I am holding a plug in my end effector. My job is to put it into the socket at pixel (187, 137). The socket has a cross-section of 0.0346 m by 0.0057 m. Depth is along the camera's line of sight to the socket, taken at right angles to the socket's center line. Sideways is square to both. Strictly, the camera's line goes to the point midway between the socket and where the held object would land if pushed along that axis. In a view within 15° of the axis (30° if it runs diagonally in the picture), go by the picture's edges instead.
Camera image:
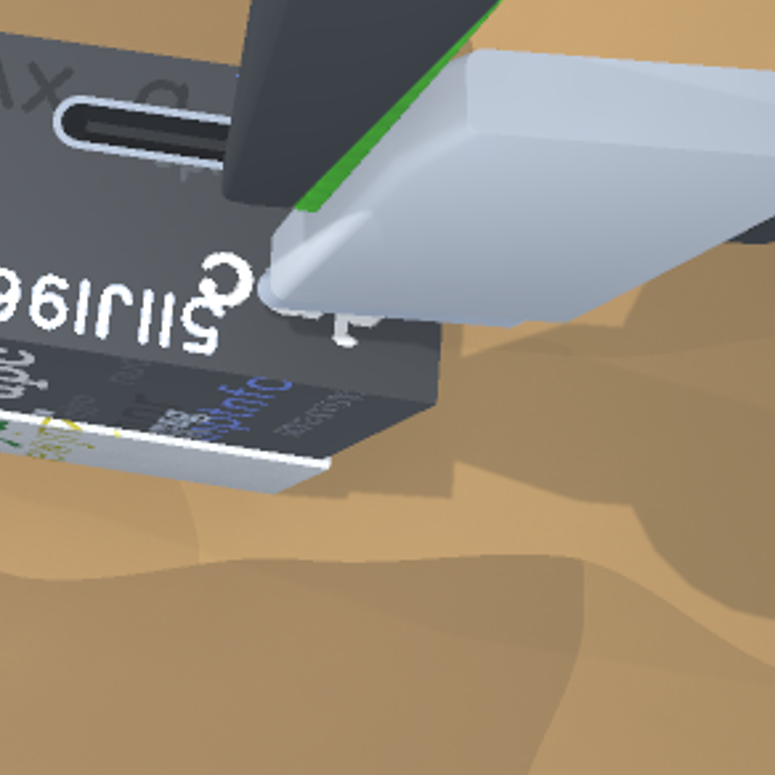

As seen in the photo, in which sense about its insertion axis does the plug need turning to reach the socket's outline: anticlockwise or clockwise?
clockwise

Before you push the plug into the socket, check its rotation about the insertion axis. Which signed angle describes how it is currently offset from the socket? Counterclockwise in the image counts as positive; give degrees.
+4°

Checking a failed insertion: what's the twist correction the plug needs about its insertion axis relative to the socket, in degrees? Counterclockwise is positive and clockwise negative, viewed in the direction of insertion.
-4°

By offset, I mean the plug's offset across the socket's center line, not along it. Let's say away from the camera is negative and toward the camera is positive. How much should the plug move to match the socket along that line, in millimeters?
-3.5 mm

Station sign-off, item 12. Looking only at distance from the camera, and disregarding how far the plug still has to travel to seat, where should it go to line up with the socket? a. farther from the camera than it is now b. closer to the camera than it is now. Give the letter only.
a

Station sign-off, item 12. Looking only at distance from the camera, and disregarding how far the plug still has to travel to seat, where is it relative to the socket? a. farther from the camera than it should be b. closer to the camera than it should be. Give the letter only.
b

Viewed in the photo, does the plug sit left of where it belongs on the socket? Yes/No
No

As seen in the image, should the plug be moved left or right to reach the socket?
Left
